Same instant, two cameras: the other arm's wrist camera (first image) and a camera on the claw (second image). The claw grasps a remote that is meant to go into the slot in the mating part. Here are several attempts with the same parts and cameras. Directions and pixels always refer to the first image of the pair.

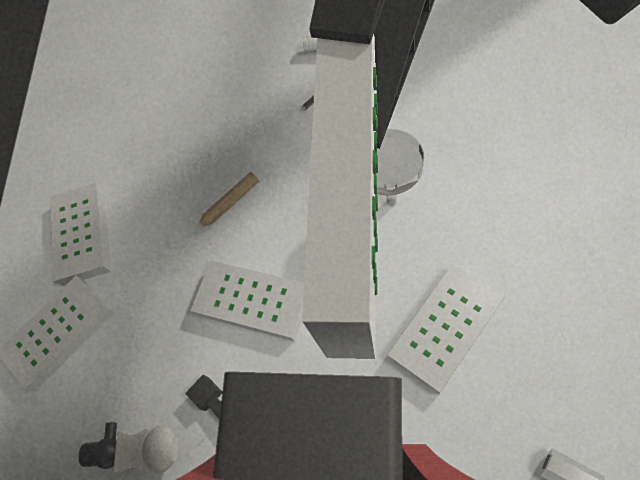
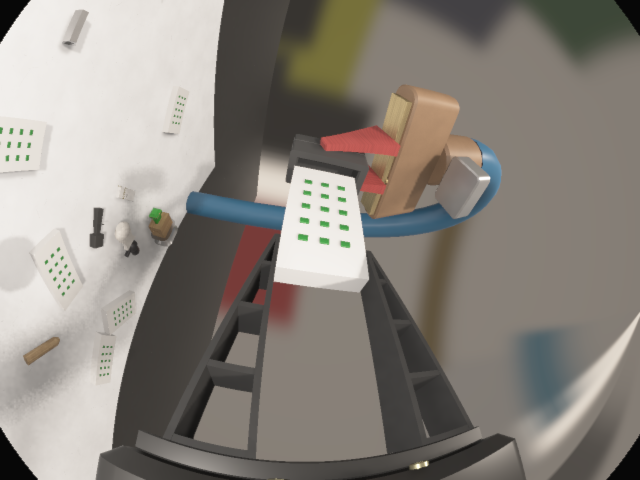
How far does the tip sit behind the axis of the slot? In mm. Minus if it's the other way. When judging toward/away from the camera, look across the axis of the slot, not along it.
3
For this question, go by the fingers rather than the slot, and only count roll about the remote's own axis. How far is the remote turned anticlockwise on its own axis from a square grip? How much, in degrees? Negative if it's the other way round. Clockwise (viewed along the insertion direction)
1.8
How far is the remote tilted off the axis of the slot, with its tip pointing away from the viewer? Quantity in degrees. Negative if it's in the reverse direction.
-0.1
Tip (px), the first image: [344, 343]
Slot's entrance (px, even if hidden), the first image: [330, 392]
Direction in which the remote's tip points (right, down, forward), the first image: [-0.04, 0.93, -0.36]

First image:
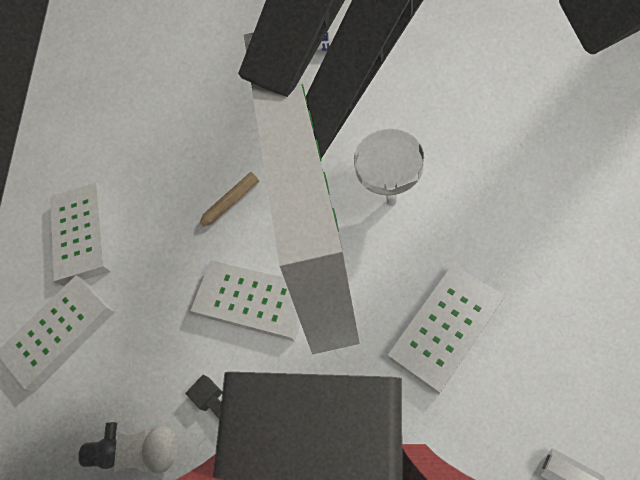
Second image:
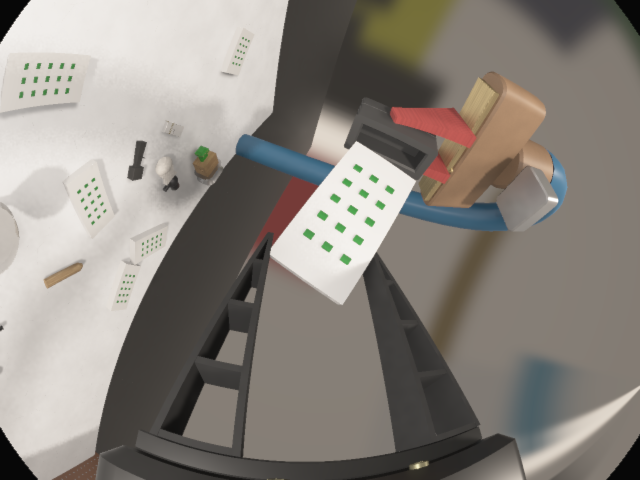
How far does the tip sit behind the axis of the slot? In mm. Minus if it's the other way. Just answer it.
3
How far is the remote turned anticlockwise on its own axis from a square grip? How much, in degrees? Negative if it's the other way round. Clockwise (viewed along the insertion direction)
7.4
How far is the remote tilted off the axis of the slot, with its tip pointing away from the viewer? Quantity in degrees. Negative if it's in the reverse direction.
-16.3
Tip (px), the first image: [325, 310]
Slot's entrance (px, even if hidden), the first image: [330, 392]
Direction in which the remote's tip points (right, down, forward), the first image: [0.18, 0.78, -0.59]

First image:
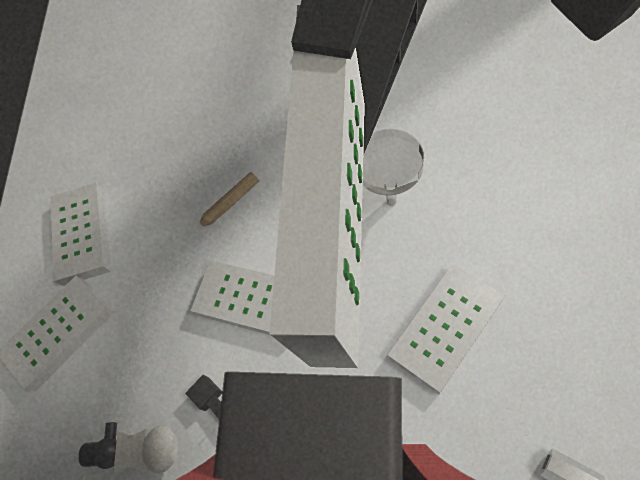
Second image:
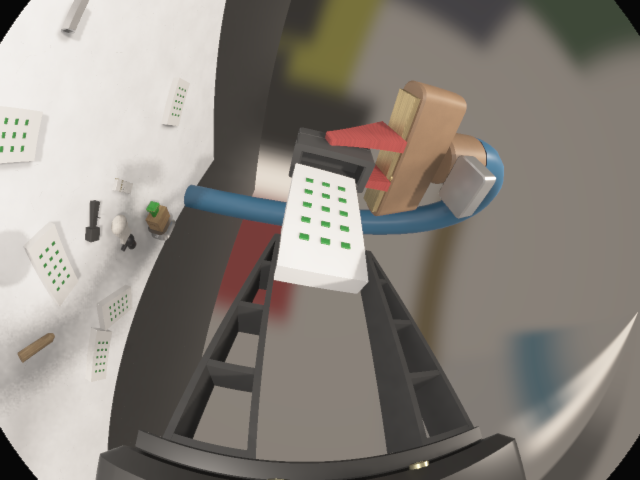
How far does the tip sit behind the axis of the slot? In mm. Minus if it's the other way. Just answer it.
6
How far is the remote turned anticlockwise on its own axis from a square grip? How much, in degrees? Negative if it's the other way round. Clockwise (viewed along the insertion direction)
-2.3
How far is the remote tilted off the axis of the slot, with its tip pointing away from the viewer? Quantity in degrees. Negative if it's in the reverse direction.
0.0
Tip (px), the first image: [320, 353]
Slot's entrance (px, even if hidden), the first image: [330, 392]
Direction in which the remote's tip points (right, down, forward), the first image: [-0.05, 0.93, -0.36]

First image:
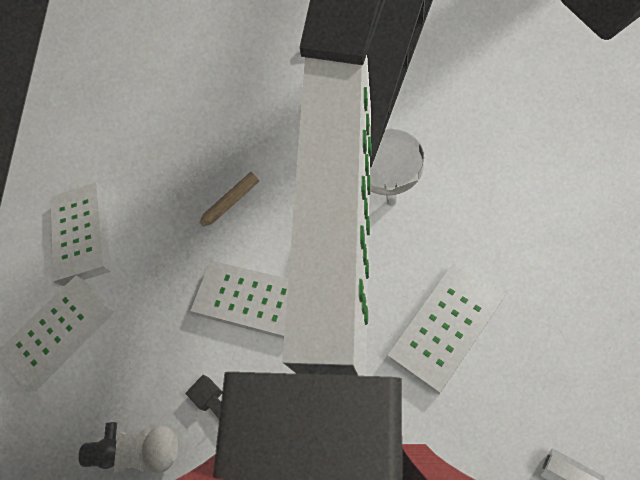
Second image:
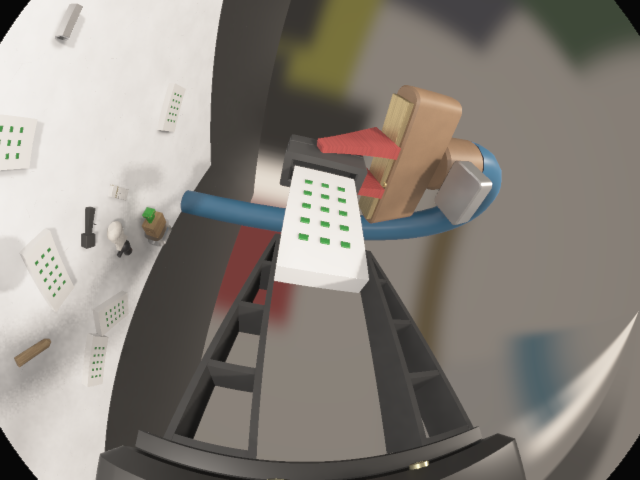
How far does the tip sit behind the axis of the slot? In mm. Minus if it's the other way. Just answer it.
0
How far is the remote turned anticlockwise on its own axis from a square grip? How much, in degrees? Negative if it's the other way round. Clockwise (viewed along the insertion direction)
0.0
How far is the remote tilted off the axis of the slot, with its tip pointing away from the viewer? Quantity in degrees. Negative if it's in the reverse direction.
0.0
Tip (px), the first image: [330, 378]
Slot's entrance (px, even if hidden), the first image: [330, 392]
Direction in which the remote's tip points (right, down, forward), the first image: [-0.05, 0.93, -0.36]
